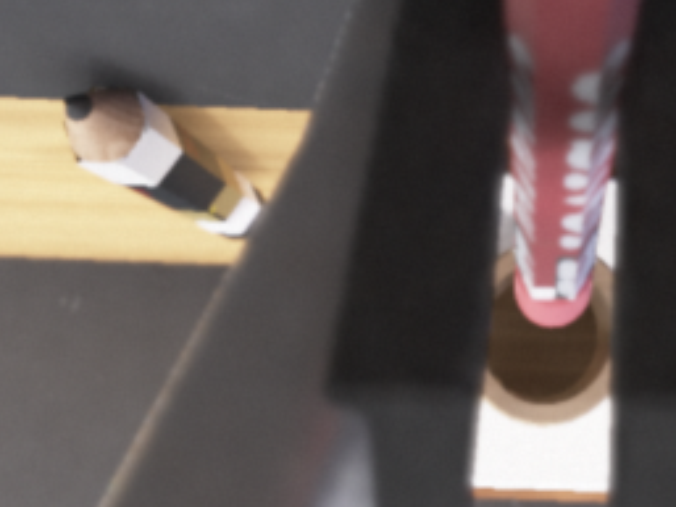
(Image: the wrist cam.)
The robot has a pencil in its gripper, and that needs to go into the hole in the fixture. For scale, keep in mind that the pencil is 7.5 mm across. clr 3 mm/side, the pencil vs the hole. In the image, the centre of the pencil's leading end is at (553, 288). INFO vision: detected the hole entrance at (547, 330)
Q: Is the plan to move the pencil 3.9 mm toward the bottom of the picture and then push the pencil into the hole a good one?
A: Not yet. Tilt the pencil's tail end 9 degrees toward the bottom of the picture, pivoting on its leading end. Then make that move, and guide it straight in.
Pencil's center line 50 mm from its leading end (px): (562, 142)
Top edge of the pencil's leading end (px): (554, 260)
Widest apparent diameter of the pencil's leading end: 58 px
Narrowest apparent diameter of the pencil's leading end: 54 px
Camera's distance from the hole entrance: 16.1 cm
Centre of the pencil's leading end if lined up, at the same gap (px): (547, 330)
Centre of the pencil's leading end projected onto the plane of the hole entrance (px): (552, 289)
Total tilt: 9 degrees
